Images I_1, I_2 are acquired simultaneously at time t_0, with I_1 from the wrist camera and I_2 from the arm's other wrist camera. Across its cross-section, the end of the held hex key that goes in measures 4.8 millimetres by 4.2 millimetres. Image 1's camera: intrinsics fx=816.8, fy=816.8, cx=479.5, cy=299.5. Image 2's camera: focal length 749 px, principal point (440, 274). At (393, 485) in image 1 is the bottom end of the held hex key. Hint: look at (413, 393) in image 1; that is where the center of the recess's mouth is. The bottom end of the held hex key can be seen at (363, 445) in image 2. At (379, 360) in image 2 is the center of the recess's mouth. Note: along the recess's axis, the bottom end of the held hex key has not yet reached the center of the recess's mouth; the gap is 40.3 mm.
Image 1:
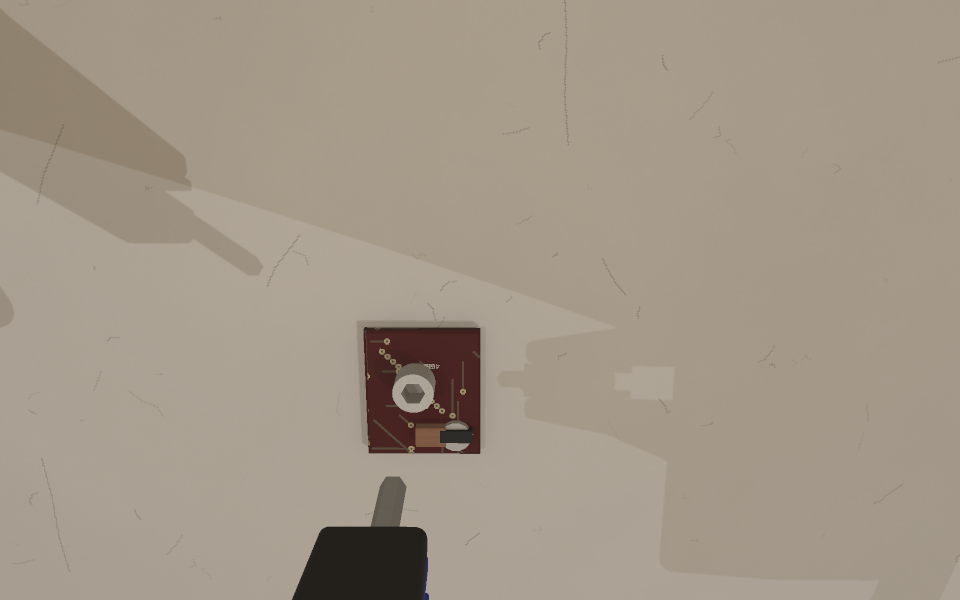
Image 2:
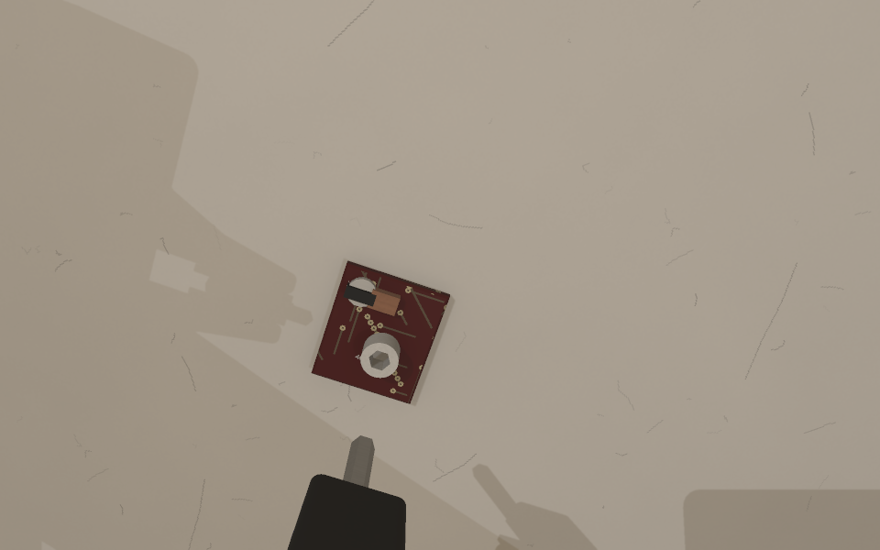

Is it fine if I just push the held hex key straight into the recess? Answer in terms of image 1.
Yes. It's lined up and straight, so guide it straight in.
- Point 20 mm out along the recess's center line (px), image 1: (404, 434)
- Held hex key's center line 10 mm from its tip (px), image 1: (387, 516)
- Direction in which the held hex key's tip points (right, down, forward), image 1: [0.00, -0.30, 0.95]
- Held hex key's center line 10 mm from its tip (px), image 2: (357, 473)
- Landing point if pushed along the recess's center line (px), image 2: (380, 360)
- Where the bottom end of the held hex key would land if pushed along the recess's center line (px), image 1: (412, 393)
